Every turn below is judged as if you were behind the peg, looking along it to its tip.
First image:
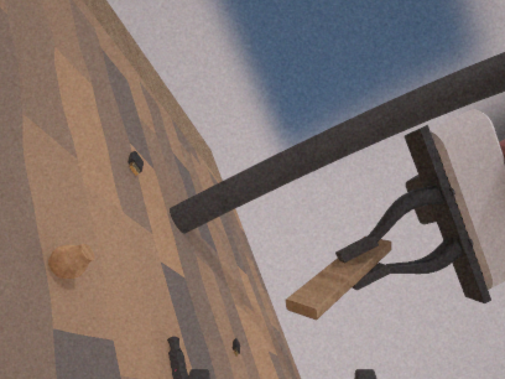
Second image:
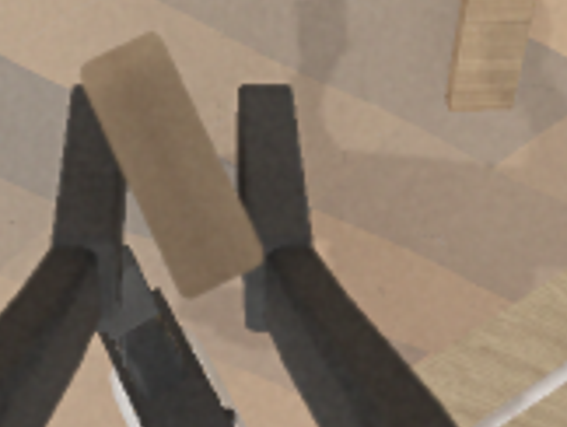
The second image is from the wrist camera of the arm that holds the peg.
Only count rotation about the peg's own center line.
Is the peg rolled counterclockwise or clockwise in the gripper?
counterclockwise
